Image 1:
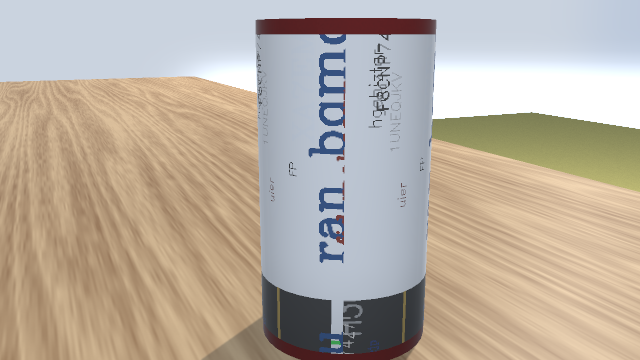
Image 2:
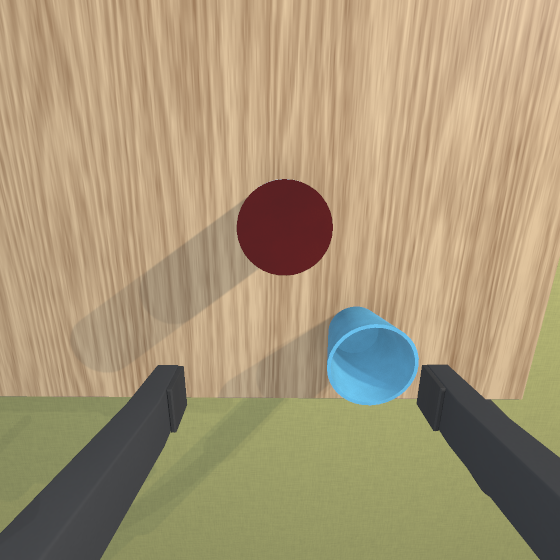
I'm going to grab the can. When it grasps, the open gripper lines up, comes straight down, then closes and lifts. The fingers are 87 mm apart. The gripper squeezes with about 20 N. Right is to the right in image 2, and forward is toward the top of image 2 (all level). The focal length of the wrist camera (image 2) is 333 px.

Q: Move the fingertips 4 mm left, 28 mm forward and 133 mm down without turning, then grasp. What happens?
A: It's held firmly, and lifts cleanly.

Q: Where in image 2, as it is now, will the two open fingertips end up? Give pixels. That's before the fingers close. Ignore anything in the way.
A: [223, 244] and [342, 244]

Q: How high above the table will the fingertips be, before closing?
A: 109 mm

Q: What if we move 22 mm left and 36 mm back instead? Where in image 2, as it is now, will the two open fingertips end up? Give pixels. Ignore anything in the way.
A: [138, 463] and [354, 462]

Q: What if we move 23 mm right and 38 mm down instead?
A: [254, 338] and [434, 338]
